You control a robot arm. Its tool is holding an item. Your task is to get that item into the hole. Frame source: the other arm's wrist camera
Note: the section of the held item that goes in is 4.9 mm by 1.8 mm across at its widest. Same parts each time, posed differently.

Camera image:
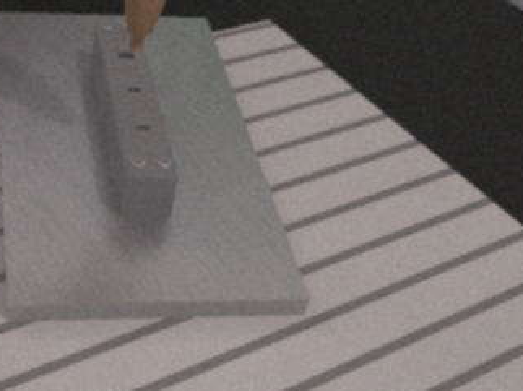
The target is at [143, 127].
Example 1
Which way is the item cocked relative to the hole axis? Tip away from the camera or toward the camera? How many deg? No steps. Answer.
Away, 0.3°
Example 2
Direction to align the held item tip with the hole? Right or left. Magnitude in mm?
Right, 6.7 mm

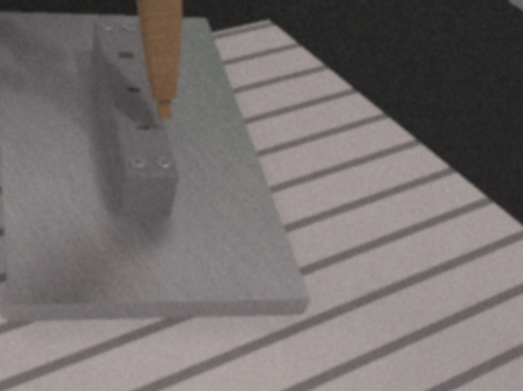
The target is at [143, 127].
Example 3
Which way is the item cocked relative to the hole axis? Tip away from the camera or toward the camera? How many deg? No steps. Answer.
Toward, 26.7°
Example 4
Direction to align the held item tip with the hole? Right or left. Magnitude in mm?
Left, 7.1 mm

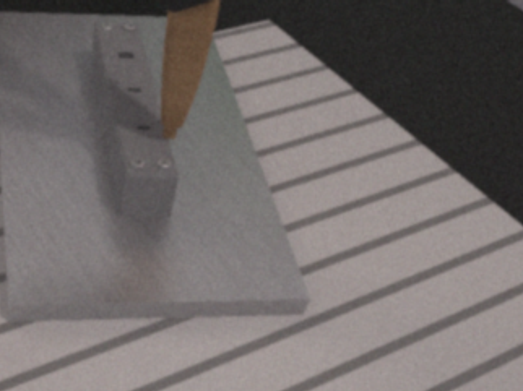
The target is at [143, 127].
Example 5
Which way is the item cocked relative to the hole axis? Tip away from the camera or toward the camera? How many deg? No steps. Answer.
0.0°
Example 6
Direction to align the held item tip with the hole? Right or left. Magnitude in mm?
Left, 9.6 mm

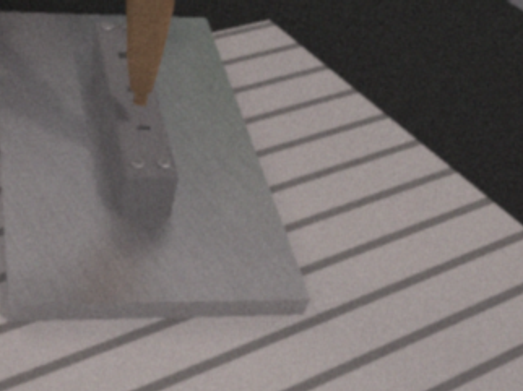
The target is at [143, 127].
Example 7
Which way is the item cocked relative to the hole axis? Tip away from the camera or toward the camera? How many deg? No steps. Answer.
Toward, 0.3°
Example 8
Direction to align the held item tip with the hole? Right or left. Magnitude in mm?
Right, 2.5 mm

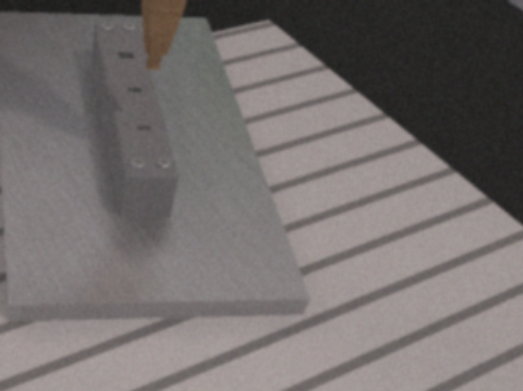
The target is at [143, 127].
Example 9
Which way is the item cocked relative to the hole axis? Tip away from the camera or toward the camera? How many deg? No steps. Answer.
0.0°
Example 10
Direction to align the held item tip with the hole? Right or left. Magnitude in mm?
0.0 mm

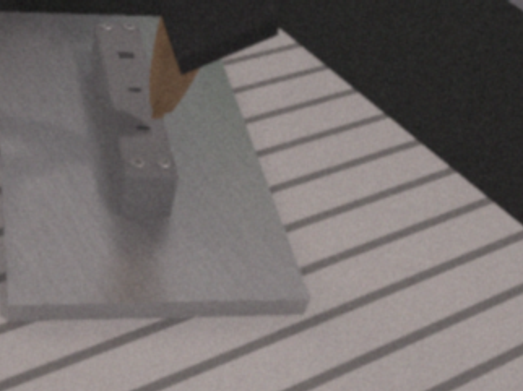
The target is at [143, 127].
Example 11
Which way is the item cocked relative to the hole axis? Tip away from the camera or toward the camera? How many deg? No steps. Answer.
Away, 19.6°
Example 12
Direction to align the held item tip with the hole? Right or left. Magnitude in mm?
Left, 4.3 mm

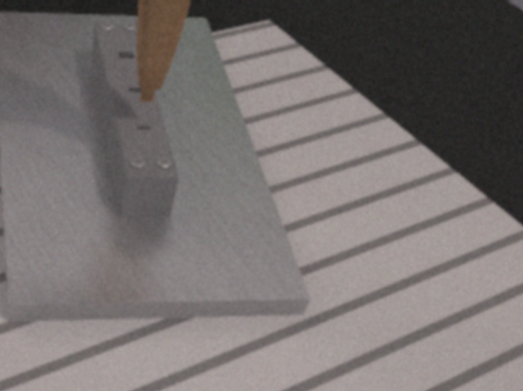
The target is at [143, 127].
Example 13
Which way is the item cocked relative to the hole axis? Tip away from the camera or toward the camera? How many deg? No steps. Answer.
Away, 3.5°
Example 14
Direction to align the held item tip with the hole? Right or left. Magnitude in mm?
Right, 0.4 mm

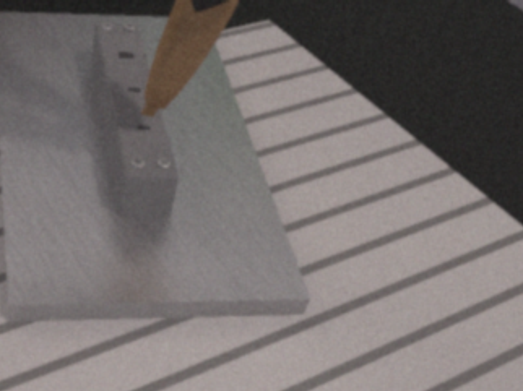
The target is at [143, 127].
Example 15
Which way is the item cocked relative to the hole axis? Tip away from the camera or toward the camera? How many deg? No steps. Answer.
Away, 7.9°
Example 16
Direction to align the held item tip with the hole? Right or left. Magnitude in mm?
Left, 0.7 mm
